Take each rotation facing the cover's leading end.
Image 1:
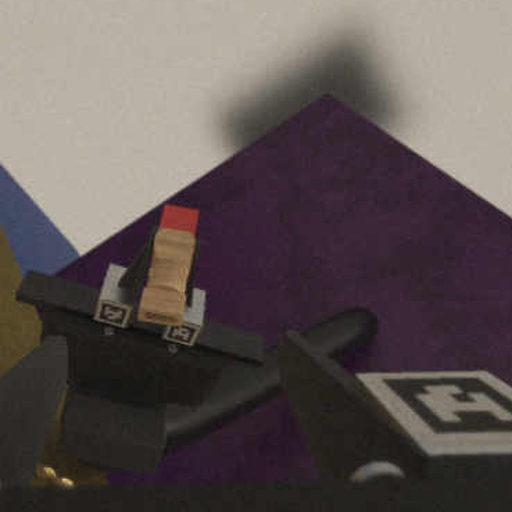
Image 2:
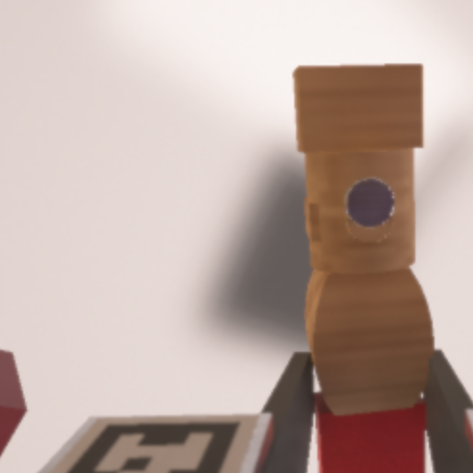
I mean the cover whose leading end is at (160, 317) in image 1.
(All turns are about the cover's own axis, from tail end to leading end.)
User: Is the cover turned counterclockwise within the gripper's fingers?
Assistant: Yes

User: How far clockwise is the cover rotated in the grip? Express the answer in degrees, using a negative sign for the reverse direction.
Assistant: -10

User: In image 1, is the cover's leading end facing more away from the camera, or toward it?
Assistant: Toward
